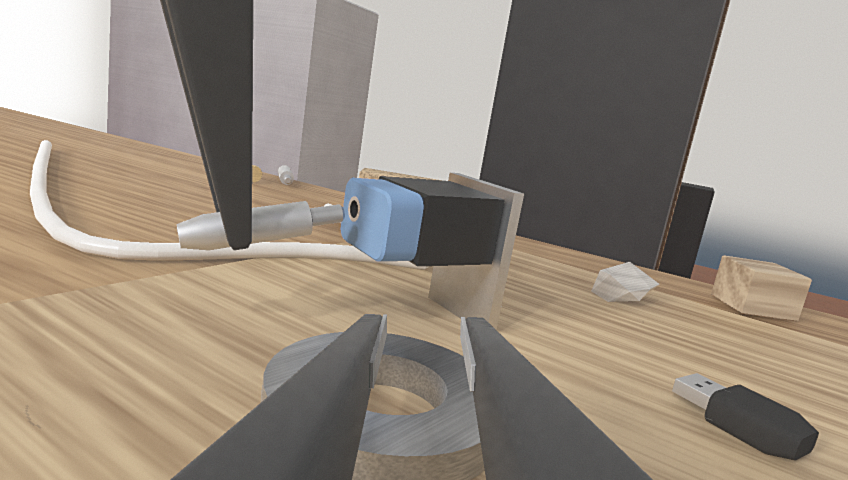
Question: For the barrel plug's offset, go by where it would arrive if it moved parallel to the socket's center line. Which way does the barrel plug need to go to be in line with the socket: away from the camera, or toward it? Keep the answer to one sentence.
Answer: It needs to go away from the camera.

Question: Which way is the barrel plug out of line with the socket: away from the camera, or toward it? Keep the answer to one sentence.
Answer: It is out of line toward the camera.

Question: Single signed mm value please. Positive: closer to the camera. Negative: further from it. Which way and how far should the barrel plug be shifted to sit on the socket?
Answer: -6

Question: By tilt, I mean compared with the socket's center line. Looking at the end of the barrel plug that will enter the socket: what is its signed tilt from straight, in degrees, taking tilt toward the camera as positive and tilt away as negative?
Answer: 9°

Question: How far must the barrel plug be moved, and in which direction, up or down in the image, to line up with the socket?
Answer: 1 mm up

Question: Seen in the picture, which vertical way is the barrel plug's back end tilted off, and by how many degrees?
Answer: Down, 10°
